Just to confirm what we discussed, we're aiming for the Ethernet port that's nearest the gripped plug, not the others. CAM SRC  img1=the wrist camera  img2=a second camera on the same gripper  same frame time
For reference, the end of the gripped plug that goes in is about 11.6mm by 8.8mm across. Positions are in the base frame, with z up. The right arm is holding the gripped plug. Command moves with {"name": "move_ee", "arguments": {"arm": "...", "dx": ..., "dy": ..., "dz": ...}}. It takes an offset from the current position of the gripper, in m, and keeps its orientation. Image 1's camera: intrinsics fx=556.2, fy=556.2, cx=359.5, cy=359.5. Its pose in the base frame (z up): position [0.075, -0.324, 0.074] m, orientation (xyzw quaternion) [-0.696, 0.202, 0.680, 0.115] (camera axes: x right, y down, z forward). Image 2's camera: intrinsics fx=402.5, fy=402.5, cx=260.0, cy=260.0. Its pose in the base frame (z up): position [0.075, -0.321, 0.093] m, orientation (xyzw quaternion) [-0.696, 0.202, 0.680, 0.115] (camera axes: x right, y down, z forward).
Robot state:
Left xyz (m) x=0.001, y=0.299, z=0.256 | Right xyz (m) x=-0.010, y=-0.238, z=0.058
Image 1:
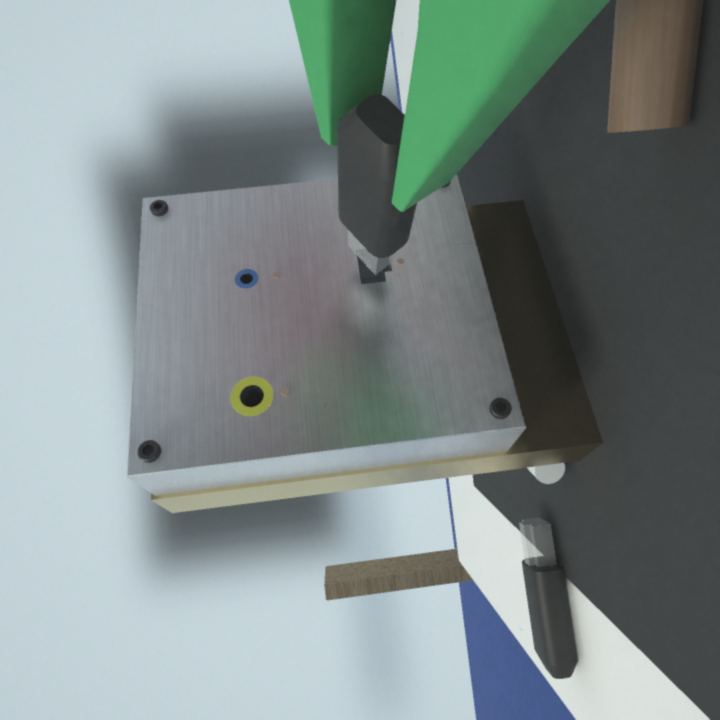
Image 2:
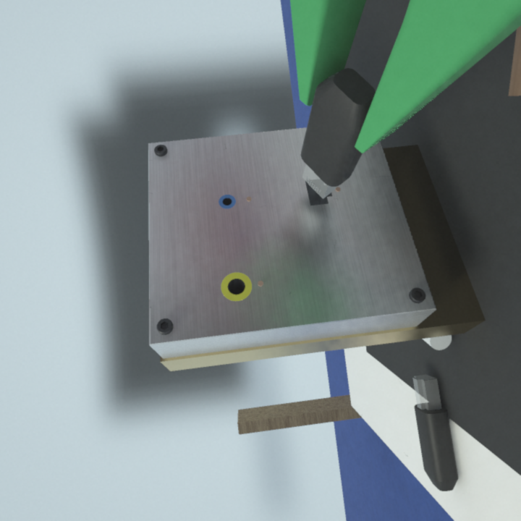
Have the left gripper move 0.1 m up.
{"name": "move_ee", "arguments": {"arm": "left", "dx": 0.000, "dy": 0.000, "dz": 0.100}}
